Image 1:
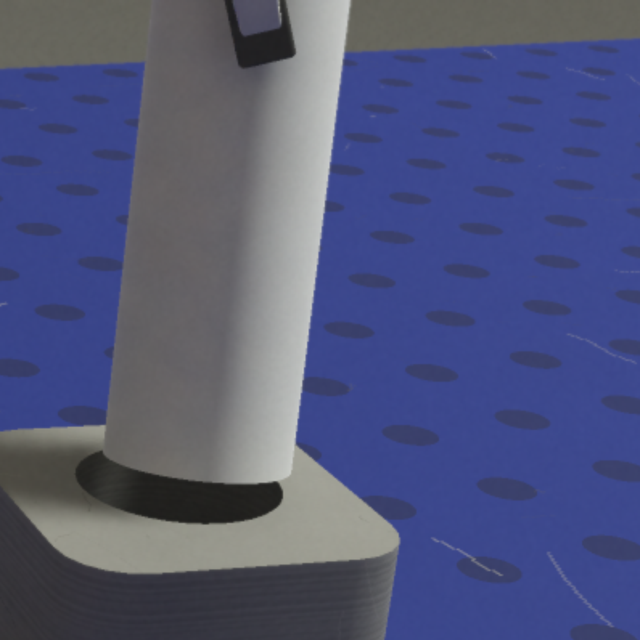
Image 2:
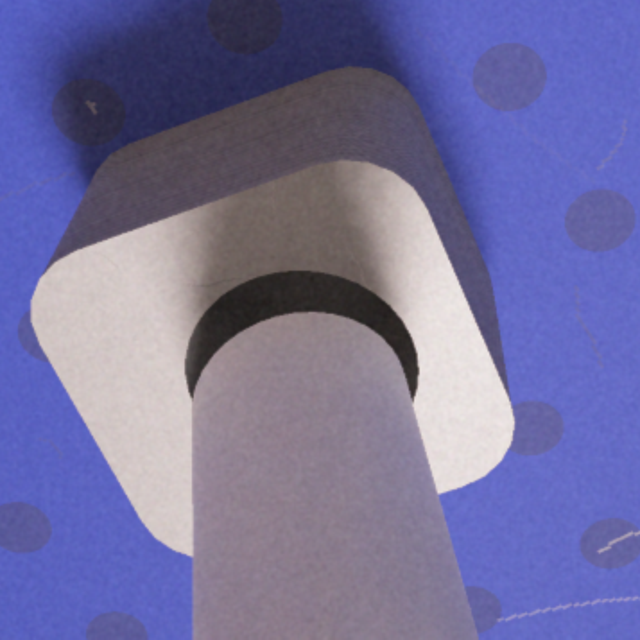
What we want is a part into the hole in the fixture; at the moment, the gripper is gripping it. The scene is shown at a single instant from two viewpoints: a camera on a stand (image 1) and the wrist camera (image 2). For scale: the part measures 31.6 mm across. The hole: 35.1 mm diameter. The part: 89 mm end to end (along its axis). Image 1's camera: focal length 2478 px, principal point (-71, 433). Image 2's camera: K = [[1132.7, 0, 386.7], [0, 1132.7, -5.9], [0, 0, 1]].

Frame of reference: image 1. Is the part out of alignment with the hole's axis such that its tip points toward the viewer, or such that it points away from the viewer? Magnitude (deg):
Toward, 9 degrees
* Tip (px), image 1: (196, 461)
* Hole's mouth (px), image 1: (178, 482)
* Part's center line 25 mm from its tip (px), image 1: (213, 314)
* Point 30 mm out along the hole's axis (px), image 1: (199, 314)
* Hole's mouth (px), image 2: (302, 372)
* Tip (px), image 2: (300, 404)
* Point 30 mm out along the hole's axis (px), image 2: (284, 525)
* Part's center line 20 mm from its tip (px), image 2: (315, 505)
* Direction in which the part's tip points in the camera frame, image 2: [-0.16, -0.32, 0.93]
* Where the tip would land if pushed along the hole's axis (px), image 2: (302, 386)
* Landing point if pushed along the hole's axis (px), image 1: (193, 483)

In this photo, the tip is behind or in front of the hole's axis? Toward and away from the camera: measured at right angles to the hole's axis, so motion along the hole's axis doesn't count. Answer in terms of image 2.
Behind

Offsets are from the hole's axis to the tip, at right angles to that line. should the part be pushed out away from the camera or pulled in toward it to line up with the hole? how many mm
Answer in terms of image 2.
pulled in toward the camera, 2 mm
